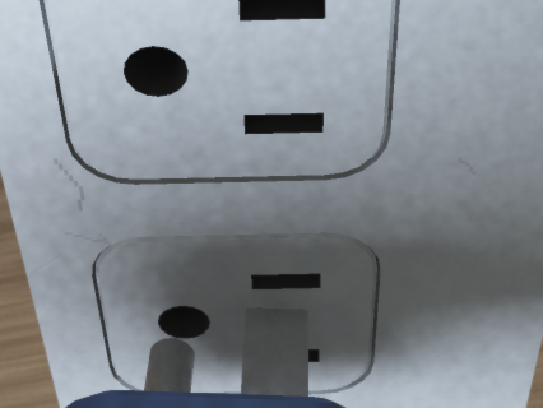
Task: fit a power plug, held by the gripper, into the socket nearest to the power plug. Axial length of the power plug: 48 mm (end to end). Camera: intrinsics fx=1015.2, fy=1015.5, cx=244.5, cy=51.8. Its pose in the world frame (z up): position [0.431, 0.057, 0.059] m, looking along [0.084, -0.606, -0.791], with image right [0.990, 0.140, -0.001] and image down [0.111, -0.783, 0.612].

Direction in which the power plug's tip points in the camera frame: [0.05, -0.54, 0.84]
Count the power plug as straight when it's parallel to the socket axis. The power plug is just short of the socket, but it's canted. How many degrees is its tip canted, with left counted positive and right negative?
-2.7°
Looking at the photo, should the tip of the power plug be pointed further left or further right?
It should be pointed further left.
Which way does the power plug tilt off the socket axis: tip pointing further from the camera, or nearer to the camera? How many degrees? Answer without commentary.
Further, 5.1 deg
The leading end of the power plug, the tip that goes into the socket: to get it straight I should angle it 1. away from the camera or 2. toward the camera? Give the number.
2
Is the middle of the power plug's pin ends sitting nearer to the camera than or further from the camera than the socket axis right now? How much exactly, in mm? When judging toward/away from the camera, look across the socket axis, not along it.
Further, 2 mm
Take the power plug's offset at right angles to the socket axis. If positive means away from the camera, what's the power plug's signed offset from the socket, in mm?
+2 mm
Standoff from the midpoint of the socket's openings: 3 mm
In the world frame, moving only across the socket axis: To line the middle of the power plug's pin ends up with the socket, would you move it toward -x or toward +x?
+x
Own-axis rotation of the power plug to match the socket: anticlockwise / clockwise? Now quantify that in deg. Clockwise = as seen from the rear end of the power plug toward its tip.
Anticlockwise, 1.4 deg
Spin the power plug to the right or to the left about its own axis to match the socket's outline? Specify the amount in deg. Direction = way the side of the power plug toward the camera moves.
Left, 1.4 deg
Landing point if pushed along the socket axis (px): [228, 331]
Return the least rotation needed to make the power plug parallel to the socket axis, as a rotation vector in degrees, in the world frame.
[5, 3, 0]
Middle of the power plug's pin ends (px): [228, 352]
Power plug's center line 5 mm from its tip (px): [225, 390]
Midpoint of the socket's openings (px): [238, 321]
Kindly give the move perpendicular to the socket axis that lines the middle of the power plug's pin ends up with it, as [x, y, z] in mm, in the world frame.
[0.9, 1.9, 0.0]
